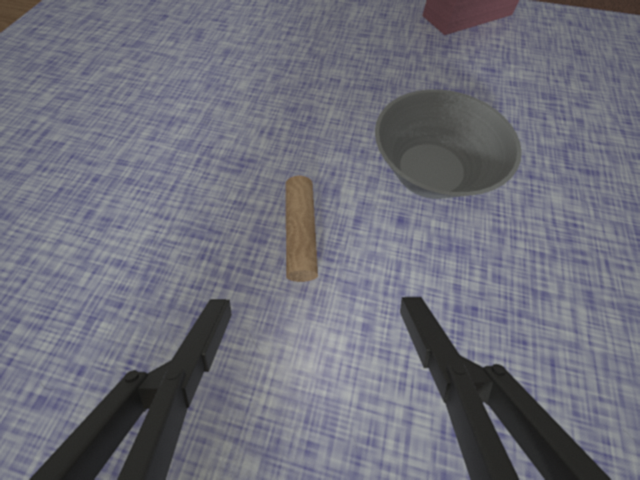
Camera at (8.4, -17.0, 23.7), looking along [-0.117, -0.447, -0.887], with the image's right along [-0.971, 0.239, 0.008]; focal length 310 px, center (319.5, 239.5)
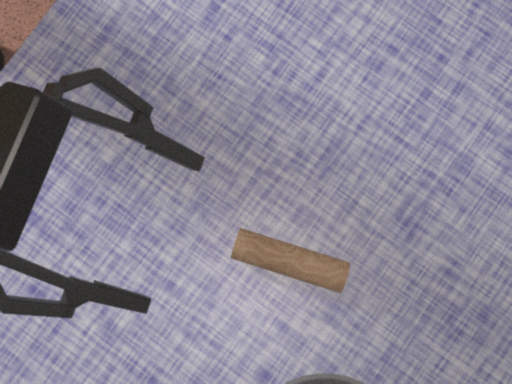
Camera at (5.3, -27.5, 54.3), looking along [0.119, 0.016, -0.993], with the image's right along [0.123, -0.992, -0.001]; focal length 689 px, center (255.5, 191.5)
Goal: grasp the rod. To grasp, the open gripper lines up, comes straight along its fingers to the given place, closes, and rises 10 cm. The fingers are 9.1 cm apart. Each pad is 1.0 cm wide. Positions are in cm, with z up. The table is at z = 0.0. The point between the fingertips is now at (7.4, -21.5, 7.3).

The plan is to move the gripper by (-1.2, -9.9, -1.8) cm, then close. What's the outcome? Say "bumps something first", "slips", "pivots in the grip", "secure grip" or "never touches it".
never touches it
